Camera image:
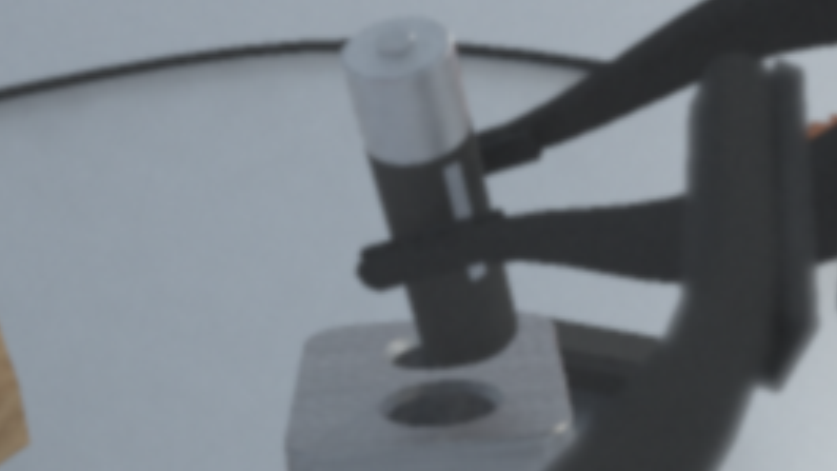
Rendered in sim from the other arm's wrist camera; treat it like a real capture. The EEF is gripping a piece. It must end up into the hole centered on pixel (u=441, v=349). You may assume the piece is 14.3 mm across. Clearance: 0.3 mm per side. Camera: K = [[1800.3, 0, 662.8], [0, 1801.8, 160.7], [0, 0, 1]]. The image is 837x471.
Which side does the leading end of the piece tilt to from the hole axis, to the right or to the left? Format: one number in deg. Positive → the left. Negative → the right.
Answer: -8
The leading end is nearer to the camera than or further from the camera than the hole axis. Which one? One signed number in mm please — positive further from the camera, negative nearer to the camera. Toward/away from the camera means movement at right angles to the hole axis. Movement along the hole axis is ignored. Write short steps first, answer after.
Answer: Leading end at [469, 332], hole at [441, 349]
Gap along the axis ≈ 6.8 mm
Pushed straight in, it lands at [472, 377]
Its miss has a component of 30.3 px nearer to the camera
Scale that way ≈ 2.37 px/mm
Offset = 30.3 / 2.37 = 12.8 mm
=> -12.8
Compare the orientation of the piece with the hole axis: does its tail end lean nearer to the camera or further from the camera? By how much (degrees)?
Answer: Nearer, 24°
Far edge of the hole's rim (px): [440, 333]
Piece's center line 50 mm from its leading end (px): [395, 47]
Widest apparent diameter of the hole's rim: 99 px
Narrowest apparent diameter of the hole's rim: 33 px
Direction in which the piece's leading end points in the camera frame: [0.12, 0.77, 0.63]
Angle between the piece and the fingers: 70°
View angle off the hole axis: 70°
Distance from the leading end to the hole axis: 13.5 mm
